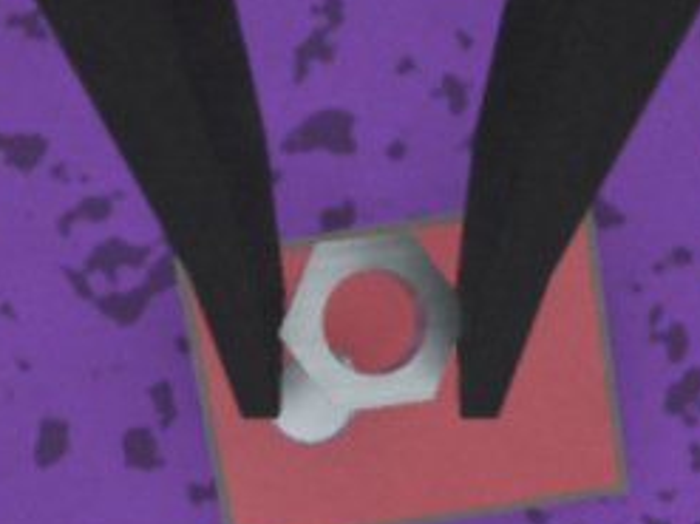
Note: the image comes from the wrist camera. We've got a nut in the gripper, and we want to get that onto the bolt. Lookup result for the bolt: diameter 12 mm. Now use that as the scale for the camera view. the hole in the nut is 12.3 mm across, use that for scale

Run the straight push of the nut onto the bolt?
No. Tilt the nut's tail end 6 degrees to the left, pivoting on its leading end. Move the nut 7.3 mm to the left and 10.1 mm toward the bottom of the picture. Then slide it straight on.
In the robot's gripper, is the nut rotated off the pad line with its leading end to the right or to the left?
Left
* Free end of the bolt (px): x=310, y=400
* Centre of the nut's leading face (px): x=365, y=322
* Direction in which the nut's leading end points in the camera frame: [-0.11, -0.15, 0.98]
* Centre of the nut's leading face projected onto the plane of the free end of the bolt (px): x=366, y=322
